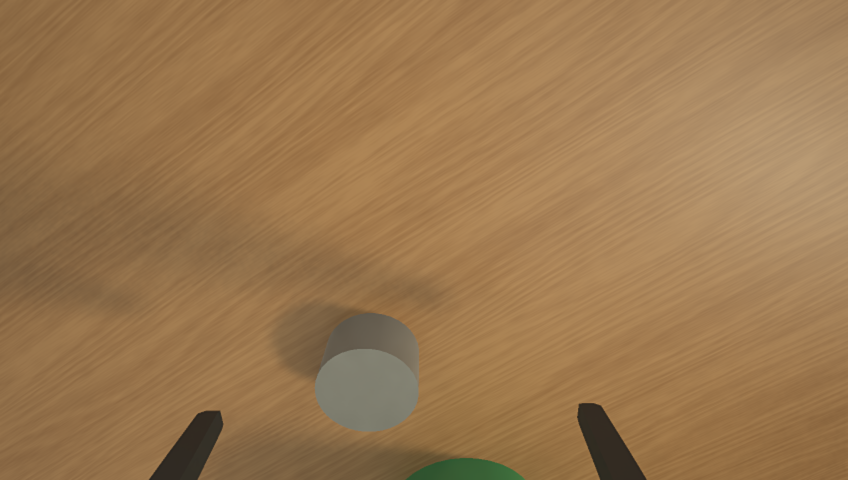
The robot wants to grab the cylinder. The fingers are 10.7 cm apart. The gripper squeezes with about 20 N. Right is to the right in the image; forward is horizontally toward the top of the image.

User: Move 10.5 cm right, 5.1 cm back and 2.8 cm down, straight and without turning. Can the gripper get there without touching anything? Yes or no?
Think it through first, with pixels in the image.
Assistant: Path of the gripper's tip: [399, 413] to [671, 464]
Height above the table: 4.8 cm to 2.0 cm
Nothing is in the way.
Answer: Yes
